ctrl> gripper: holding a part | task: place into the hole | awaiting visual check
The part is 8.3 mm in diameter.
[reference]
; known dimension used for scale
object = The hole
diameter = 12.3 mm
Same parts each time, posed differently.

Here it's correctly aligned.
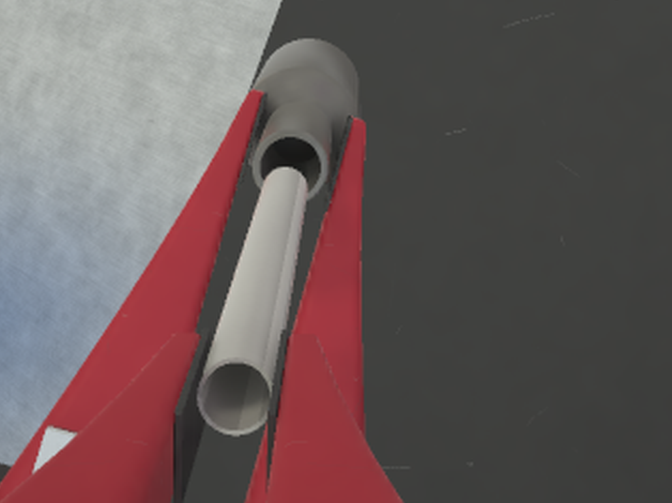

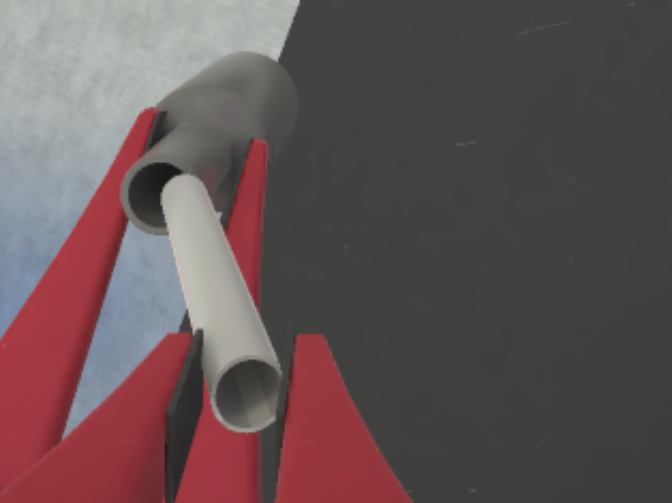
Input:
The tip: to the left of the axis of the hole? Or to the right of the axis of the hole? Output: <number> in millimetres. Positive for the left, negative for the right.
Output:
-5.3
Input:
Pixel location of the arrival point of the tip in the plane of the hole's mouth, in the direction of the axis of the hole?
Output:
(188, 192)
